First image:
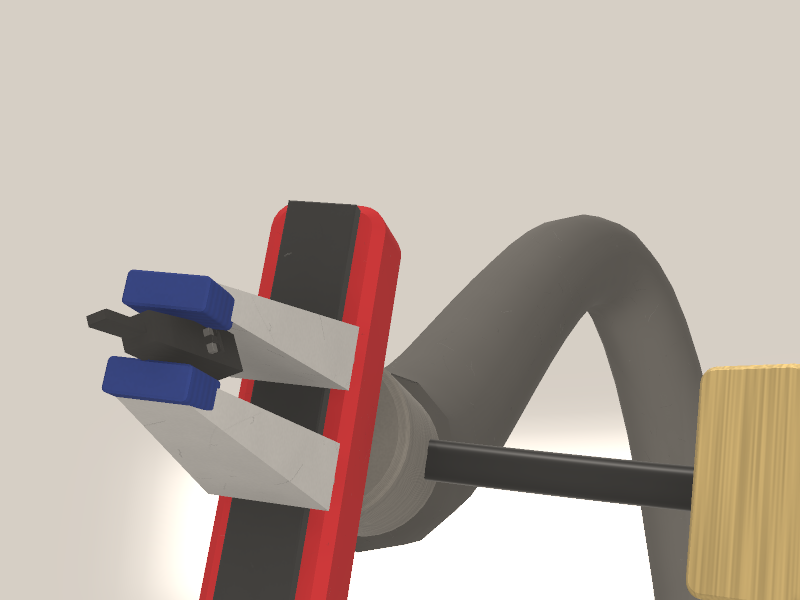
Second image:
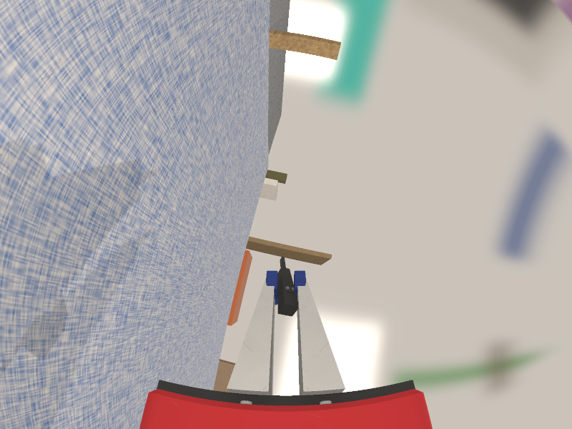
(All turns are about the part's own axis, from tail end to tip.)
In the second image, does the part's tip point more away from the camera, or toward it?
Away
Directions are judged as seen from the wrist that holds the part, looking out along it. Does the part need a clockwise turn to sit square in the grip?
No
